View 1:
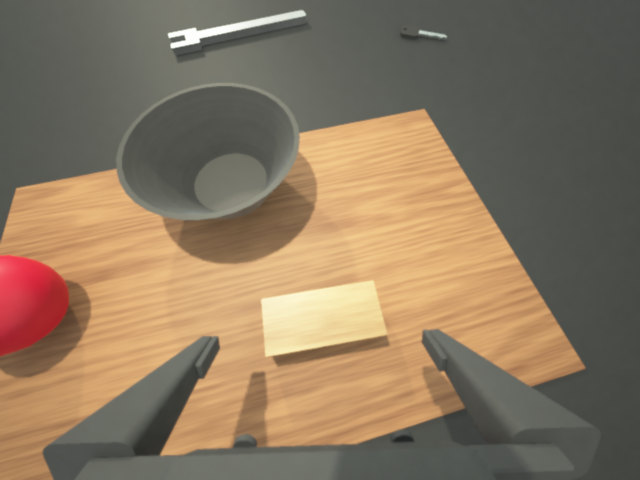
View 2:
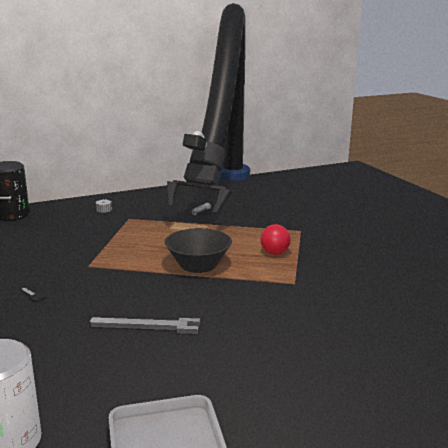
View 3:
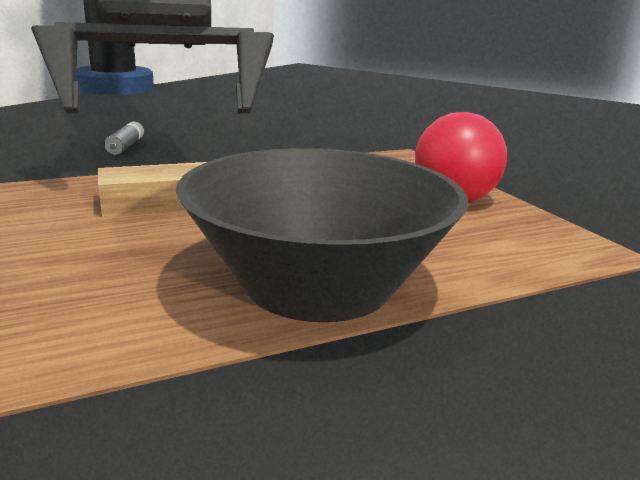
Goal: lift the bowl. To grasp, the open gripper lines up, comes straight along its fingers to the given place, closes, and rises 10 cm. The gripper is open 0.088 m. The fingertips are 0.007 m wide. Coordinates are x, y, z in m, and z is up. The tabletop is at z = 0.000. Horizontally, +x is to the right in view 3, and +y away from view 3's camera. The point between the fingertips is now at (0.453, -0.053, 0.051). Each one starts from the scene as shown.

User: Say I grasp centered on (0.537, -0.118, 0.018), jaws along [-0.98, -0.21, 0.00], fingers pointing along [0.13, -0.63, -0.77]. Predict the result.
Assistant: A finger catches its edge, and pushes it aside.

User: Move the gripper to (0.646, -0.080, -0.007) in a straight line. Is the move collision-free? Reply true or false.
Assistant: false

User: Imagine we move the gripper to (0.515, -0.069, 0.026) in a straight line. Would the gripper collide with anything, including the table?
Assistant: No.

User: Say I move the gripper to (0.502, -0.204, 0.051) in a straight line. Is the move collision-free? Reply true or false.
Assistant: true
